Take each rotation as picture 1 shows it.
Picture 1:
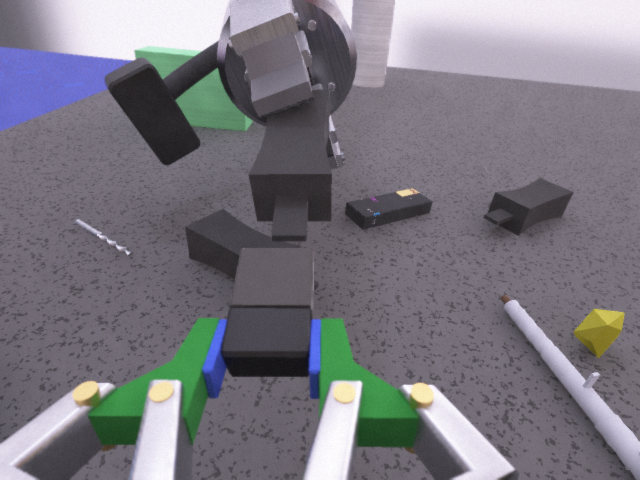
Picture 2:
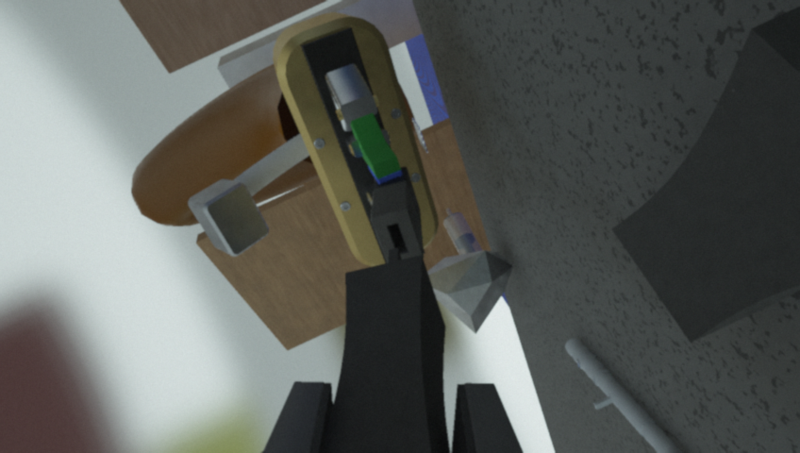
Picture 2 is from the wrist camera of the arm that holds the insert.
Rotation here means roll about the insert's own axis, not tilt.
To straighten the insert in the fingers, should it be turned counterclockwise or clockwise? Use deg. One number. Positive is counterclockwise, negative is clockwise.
17.3
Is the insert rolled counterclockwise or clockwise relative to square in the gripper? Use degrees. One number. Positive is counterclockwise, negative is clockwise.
-17.3
